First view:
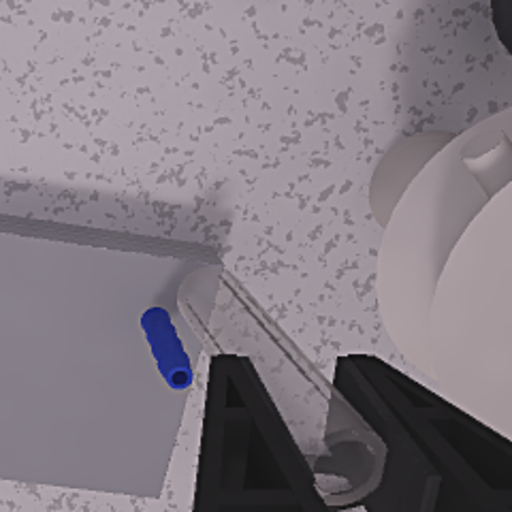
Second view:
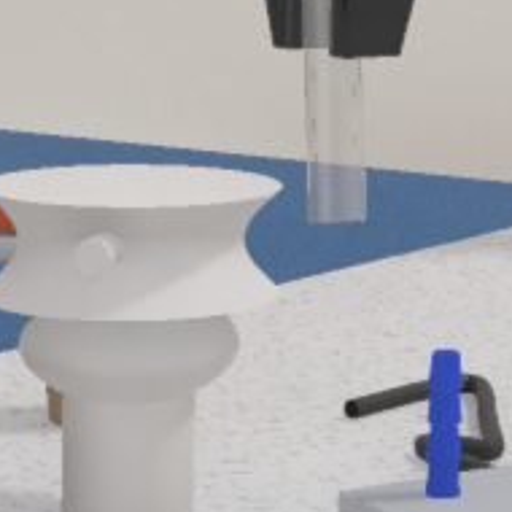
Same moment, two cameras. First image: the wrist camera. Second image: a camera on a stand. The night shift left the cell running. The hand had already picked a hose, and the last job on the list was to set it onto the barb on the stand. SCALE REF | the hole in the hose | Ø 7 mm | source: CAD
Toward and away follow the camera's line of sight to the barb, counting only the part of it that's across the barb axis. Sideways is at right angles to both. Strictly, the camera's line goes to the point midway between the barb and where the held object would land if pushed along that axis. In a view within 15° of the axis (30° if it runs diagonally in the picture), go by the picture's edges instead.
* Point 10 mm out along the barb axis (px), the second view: (447, 298)
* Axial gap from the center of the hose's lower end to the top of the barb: 0.0279 m
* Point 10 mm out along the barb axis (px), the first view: (190, 403)
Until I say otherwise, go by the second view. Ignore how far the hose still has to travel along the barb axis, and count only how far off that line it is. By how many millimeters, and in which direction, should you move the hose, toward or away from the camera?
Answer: 22.5 mm away from the camera
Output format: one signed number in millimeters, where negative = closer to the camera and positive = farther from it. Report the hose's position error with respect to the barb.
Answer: -22.5
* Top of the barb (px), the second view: (446, 351)
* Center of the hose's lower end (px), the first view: (207, 294)
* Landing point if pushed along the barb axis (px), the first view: (172, 235)
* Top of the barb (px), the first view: (179, 378)
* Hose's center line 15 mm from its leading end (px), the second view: (334, 135)
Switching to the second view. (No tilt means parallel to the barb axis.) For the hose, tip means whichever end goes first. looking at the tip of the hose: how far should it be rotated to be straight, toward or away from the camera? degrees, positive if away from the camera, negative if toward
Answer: +3.6°
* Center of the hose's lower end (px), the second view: (337, 220)
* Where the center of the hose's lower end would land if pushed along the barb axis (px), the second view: (334, 376)
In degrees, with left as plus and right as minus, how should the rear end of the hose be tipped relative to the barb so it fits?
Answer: -2.8°
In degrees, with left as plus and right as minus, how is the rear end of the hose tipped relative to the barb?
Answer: +2.8°
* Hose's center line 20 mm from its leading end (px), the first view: (253, 352)
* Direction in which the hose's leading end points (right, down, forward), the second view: [0.03, 1.00, 0.01]
